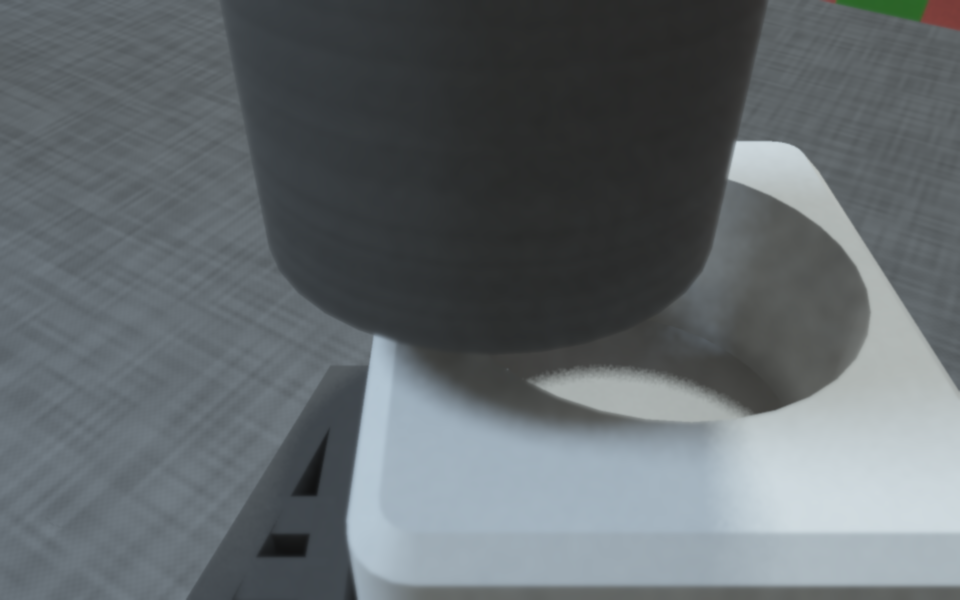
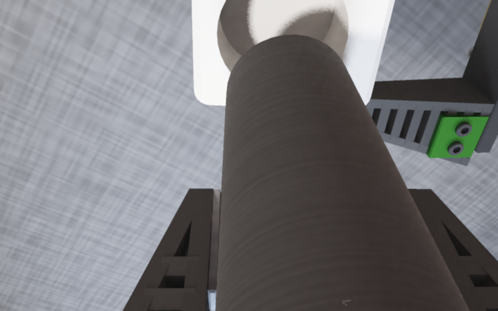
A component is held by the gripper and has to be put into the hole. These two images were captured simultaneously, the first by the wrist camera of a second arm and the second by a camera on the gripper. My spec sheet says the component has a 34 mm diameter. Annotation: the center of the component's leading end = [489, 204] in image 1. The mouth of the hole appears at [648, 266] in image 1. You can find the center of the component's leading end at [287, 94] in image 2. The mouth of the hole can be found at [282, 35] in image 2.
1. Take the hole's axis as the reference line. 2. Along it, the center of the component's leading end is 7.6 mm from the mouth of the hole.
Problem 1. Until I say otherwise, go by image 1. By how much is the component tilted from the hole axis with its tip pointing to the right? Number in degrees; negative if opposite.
0.0
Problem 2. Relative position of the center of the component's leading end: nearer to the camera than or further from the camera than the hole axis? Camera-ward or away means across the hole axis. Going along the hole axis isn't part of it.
Nearer
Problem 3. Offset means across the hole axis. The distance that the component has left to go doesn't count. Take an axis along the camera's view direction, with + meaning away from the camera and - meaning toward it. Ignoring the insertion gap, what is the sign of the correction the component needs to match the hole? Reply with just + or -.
+
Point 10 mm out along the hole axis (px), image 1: [666, 163]
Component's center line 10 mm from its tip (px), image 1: [491, 83]
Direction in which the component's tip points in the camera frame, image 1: [0.00, 0.77, 0.64]
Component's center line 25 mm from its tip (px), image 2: [298, 146]
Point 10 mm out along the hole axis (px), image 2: [286, 49]
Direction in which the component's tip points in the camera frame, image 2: [-0.02, -0.59, 0.81]
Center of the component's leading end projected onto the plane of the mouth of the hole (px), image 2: [285, 82]
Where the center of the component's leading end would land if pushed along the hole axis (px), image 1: [488, 282]
